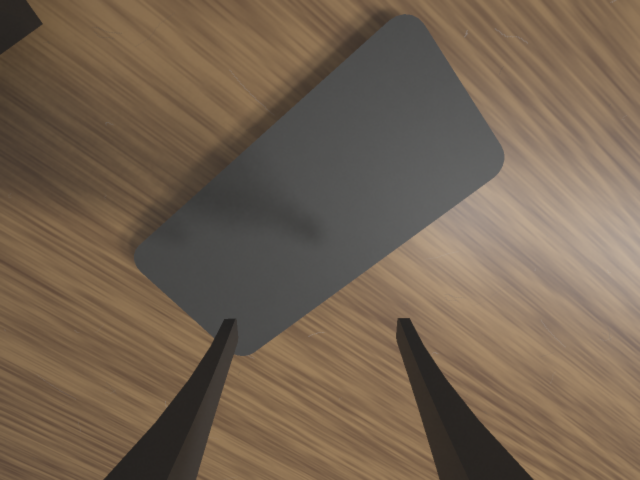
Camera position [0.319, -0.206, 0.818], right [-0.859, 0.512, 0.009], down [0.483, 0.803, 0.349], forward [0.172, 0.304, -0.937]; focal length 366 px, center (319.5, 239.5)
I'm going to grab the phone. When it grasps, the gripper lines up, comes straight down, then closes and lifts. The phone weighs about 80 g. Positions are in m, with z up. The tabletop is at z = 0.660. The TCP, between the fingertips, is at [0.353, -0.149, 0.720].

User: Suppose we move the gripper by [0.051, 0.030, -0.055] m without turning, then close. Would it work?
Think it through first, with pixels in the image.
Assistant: Open fingertips: [211, 353] and [310, 352]
Their height above the table: 0.004 m
Way in: clear.
The fingers overlap it by 0.005 m from their tips.
They only catch its edge, so the first finger pushes it aside.
Answer: No
